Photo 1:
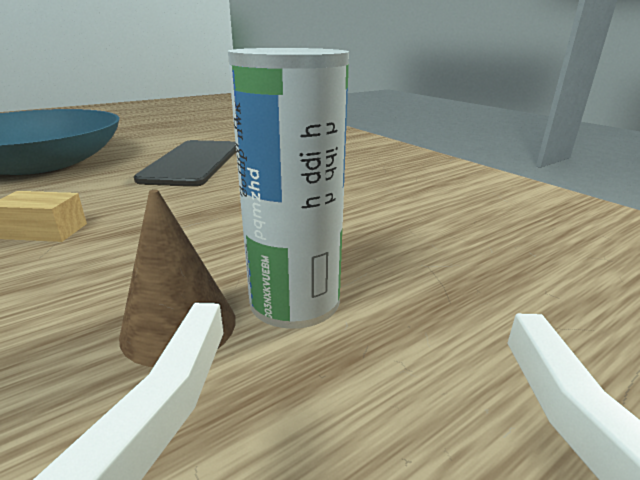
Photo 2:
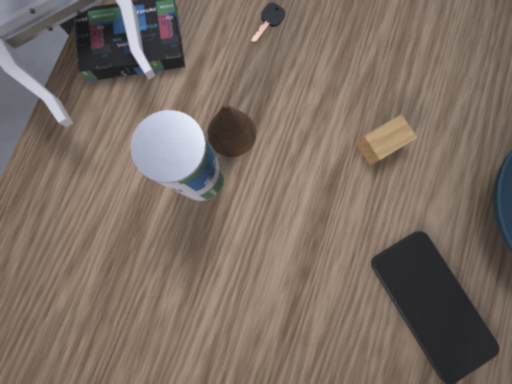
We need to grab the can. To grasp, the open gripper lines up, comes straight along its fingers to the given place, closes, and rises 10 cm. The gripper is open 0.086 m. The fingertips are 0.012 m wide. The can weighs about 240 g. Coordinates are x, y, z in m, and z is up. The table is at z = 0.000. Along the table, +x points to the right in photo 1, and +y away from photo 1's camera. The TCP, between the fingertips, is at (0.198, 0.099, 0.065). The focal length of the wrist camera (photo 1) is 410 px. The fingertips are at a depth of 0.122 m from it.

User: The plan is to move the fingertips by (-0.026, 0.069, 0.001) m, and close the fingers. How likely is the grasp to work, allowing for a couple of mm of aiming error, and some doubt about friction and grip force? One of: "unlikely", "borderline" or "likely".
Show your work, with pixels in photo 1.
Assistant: Open fingertips: (195, 220) and (387, 225)
Their height above the table: 0.066 m
Way in: clear.
Between the pads: nothing. They close 0.007 m short of it.
Answer: unlikely

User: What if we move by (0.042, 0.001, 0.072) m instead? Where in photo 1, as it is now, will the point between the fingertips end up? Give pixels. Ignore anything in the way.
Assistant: (575, 61)

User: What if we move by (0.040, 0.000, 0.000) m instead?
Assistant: (499, 325)
